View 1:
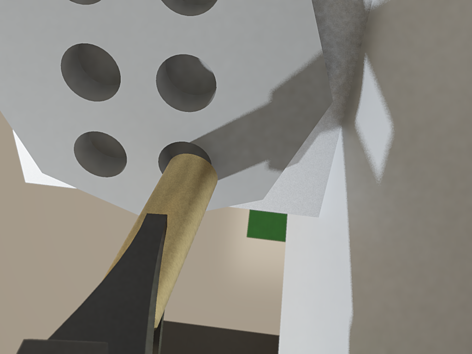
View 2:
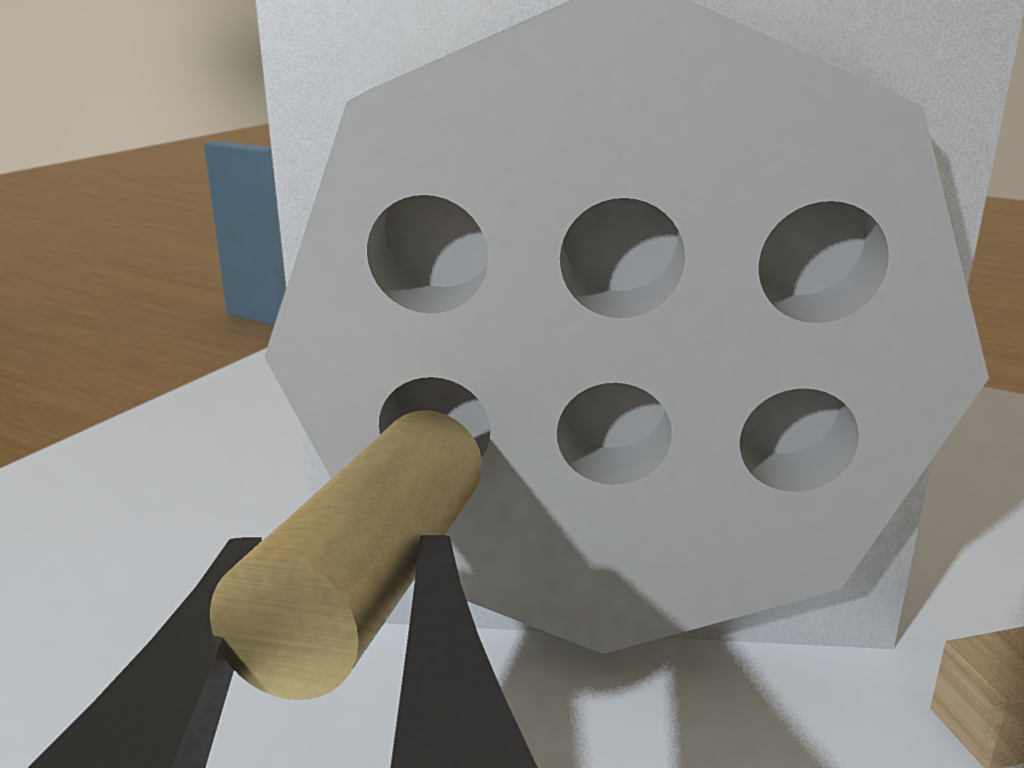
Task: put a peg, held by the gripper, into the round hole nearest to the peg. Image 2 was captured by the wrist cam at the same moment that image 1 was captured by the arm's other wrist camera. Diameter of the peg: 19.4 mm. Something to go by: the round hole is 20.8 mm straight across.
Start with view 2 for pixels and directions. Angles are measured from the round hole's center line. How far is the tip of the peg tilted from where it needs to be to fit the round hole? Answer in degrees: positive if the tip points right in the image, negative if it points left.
+10°

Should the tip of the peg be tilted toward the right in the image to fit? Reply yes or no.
no

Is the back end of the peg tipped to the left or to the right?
left

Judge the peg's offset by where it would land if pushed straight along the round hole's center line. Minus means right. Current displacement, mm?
-1.2 mm

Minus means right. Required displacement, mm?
1.2 mm

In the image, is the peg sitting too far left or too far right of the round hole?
Right

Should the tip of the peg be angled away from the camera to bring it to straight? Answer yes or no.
no

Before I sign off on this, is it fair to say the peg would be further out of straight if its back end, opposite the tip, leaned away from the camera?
No

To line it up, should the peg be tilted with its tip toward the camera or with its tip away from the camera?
Tilt it 5° with its tip toward the camera.

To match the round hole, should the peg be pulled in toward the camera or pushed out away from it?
Pulled in

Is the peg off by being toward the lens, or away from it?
Away from the lens, 3.8 mm.
